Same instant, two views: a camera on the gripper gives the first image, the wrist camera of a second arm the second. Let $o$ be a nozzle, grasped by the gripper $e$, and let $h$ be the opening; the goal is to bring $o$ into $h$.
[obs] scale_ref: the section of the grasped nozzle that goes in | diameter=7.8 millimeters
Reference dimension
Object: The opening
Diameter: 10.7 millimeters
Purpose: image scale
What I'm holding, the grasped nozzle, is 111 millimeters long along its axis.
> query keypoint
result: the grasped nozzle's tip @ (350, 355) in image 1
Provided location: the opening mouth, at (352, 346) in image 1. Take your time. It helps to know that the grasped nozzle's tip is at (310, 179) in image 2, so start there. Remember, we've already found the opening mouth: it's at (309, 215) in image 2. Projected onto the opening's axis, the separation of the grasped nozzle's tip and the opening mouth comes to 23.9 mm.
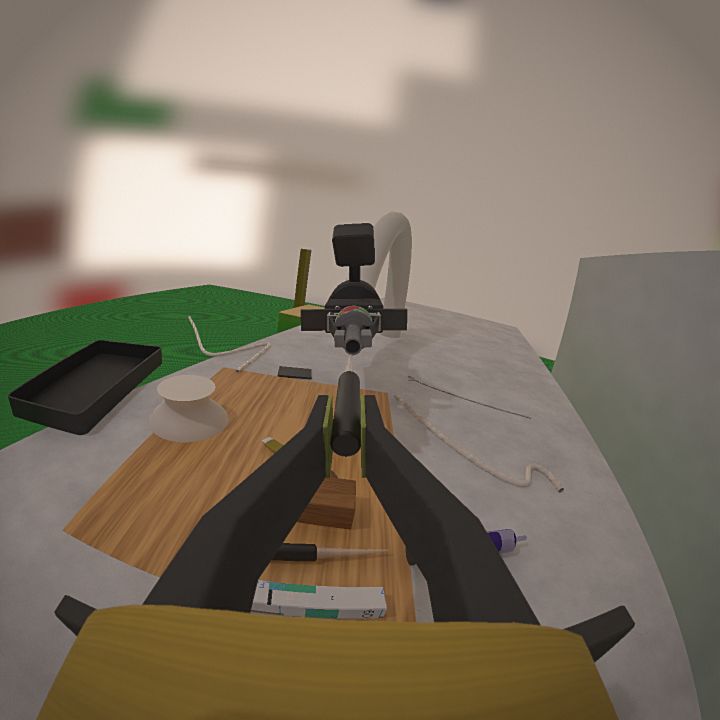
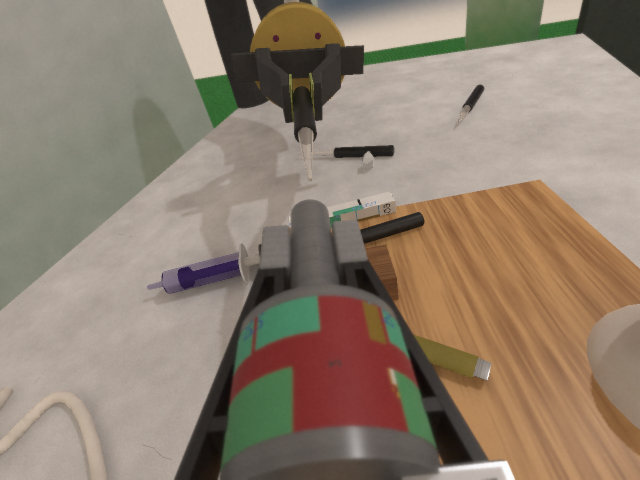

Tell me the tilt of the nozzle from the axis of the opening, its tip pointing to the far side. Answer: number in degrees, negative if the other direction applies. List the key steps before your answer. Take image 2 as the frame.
Tip at (310, 179)
50 mm back along its center line: (305, 131)
If it were straight, that would be at (305, 132)
The difference has a component of 0.5 px to the near side
At about 1.91 px/mm, that's 0.5 / 1.91 = 0.3 mm
Its tail end leans asin(0.3 / 50) = 0° that way
Answer: 0
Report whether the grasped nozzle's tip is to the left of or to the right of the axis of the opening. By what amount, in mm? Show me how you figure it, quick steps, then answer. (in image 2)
Tip at (310, 179), opening at (309, 215)
Gap along the axis ≈ 23.9 mm
Pushed straight in, it lands at (313, 213)
Its miss has a component of 3.7 px right
Scale that way ≈ 2.9 px/mm
Offset = 3.7 / 2.9 = 1.3 mm
Answer: 1.3 mm right
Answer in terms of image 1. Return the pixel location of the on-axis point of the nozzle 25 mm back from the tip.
(349, 367)
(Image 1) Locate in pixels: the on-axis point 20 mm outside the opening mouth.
(352, 354)
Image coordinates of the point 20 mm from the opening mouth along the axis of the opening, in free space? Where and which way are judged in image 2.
(307, 186)
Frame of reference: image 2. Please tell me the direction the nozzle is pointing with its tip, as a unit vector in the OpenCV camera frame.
[0.07, 0.63, -0.78]
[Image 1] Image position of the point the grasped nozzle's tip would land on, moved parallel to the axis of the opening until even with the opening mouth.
(351, 345)
